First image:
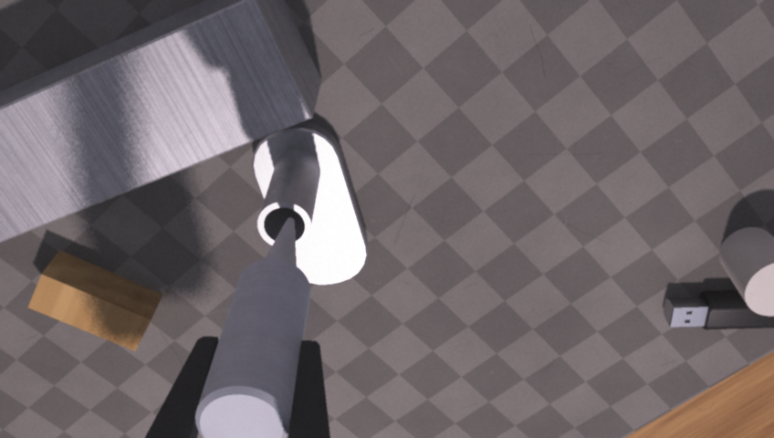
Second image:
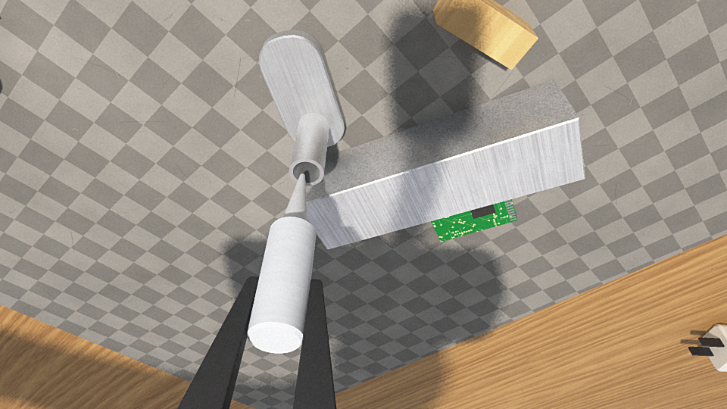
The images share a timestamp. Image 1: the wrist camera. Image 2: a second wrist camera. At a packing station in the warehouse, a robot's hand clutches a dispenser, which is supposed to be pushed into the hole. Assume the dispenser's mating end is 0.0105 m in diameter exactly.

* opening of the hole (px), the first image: (284, 225)
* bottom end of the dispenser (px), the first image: (290, 221)
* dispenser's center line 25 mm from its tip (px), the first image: (278, 272)
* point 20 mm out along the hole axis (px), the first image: (274, 266)
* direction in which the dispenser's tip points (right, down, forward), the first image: [0.00, -0.48, 0.88]
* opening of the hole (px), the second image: (306, 172)
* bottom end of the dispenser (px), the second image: (302, 175)
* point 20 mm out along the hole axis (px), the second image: (301, 206)
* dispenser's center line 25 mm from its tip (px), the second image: (295, 219)
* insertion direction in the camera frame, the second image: [0.01, -0.68, 0.73]
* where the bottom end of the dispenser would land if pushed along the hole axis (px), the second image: (302, 175)
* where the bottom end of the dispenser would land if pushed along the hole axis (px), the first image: (290, 220)

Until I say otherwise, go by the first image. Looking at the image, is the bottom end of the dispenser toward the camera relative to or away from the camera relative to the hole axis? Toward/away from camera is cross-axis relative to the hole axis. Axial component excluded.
toward

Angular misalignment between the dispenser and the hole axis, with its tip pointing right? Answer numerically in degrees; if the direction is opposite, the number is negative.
0.2
